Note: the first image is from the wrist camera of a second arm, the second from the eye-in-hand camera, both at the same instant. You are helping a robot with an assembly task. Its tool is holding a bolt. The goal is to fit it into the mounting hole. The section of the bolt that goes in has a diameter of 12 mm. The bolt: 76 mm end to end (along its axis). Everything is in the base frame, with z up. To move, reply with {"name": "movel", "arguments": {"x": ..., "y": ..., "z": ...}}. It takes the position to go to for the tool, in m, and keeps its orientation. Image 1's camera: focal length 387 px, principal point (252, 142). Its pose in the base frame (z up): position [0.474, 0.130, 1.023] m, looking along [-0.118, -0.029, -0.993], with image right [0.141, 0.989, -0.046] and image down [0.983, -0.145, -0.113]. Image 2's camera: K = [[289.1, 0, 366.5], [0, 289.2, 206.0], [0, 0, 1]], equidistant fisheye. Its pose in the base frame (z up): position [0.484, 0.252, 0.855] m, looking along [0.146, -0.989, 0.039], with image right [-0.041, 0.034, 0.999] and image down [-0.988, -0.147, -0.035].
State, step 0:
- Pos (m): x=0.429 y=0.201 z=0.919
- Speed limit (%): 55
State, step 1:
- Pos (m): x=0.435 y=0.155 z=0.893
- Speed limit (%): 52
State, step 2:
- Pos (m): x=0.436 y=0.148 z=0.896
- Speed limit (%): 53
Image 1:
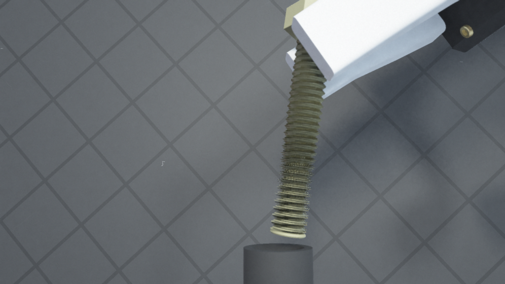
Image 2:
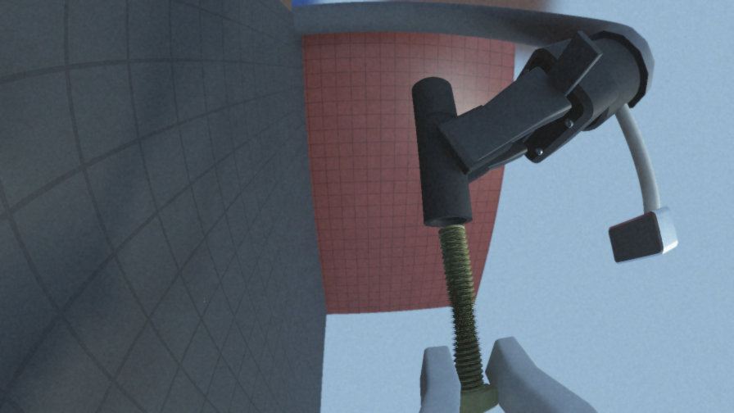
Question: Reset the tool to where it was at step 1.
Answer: {"name": "movel", "arguments": {"x": 0.435, "y": 0.155, "z": 0.893}}
